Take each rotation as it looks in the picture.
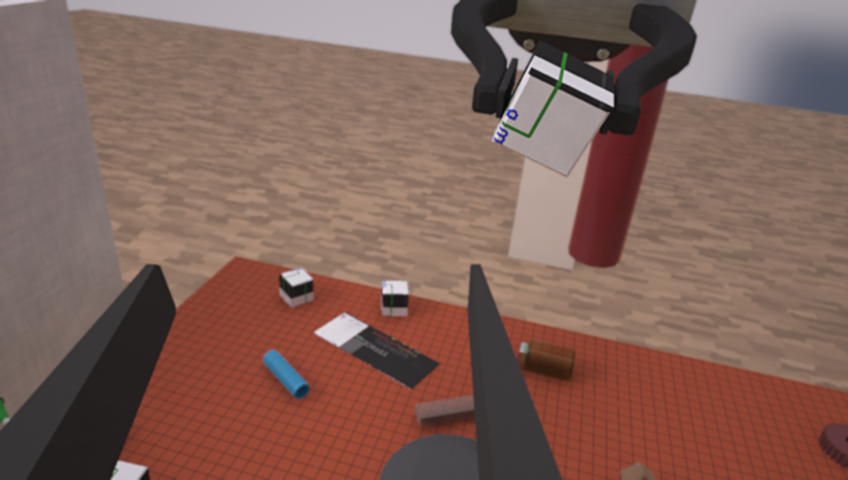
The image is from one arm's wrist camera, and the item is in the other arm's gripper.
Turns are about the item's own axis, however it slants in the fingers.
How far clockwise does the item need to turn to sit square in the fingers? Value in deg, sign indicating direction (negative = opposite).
-18.5
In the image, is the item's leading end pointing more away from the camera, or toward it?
toward
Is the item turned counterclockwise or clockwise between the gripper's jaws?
clockwise
